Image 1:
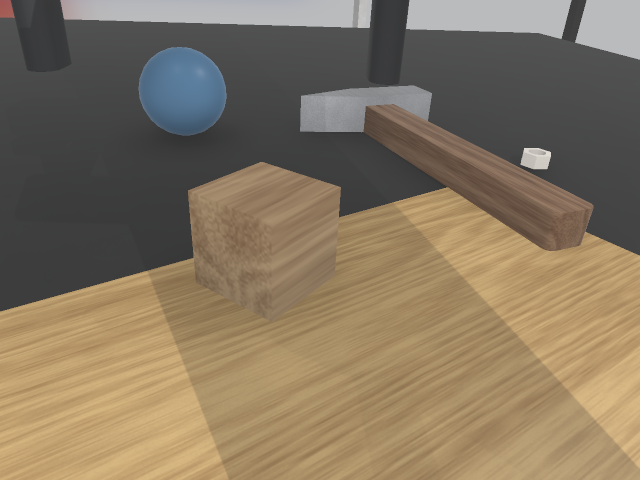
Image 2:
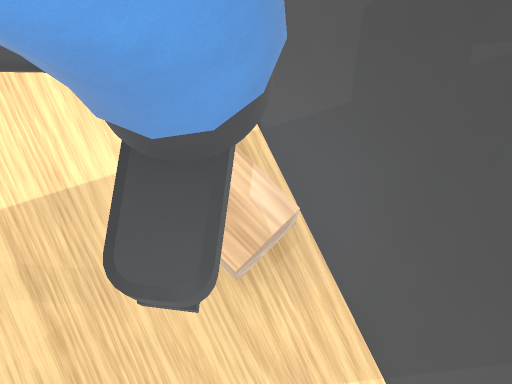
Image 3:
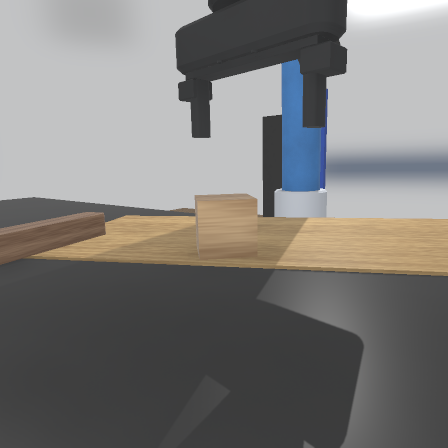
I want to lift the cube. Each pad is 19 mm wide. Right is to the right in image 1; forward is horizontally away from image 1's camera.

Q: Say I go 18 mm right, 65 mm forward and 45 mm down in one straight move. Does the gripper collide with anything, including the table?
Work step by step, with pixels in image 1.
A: Path of the gripper's tip: (219, 72) to (282, 140)
Height above the table: 95 mm to 51 mm
Nothing is in the way.
Answer: No.
